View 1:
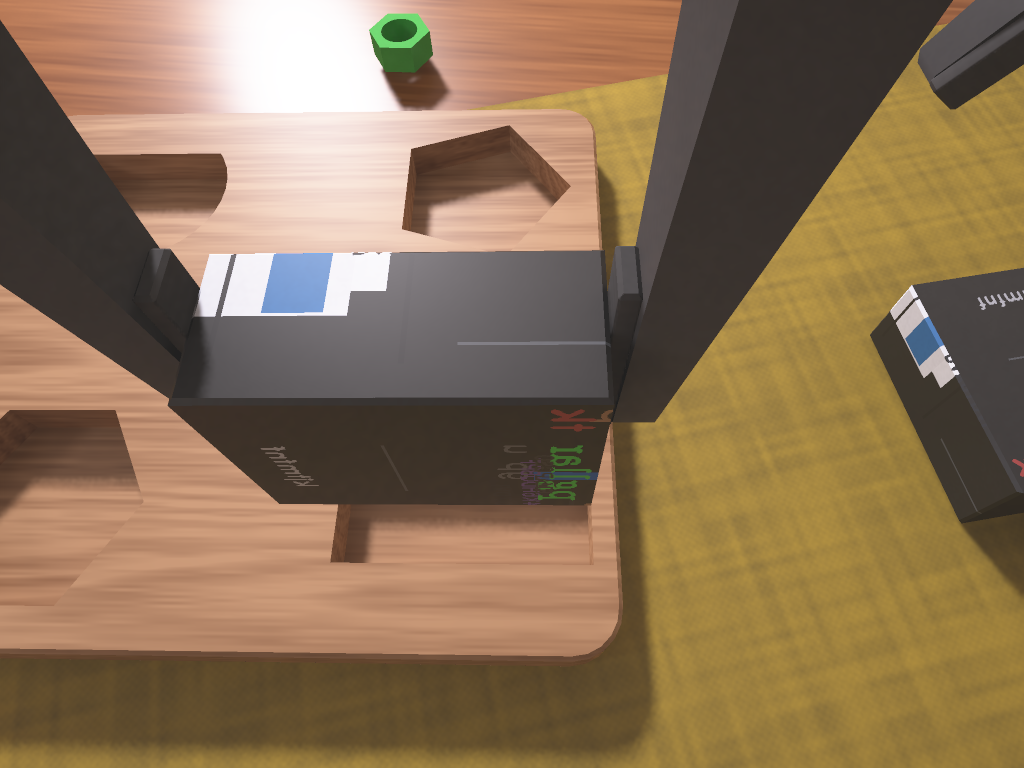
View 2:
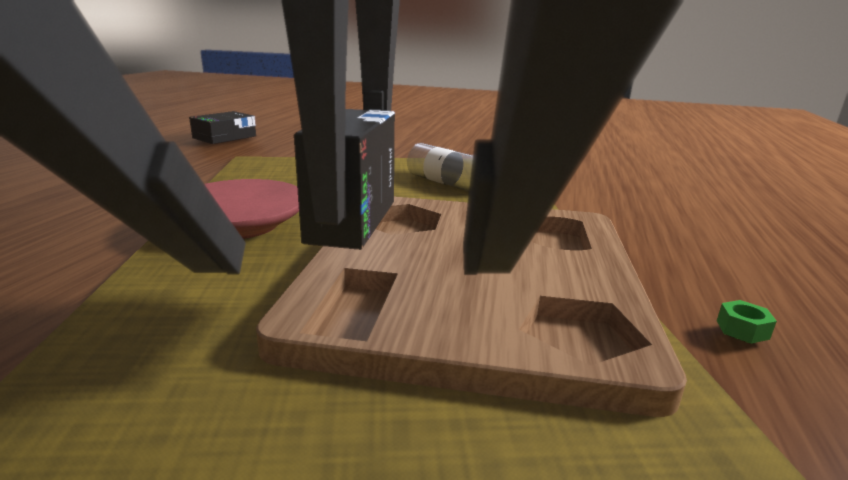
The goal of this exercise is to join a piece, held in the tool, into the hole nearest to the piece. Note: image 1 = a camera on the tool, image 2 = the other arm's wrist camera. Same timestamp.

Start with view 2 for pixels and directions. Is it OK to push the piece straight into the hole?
Yes. It's lined up and straight, so guide it straight in.
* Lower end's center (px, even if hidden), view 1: x=438, y=444
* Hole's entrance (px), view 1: x=464, y=503
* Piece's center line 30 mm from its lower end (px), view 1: x=404, y=345
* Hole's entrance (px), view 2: x=354, y=300
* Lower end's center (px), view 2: x=352, y=221
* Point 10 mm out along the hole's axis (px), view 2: x=353, y=276
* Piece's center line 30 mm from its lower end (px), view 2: x=350, y=136
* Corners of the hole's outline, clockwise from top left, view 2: x=344, y=267, x=398, y=273, x=367, y=341, x=299, y=333
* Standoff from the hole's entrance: 31 mm
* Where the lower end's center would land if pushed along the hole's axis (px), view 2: x=354, y=298
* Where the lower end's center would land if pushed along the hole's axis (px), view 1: x=458, y=504
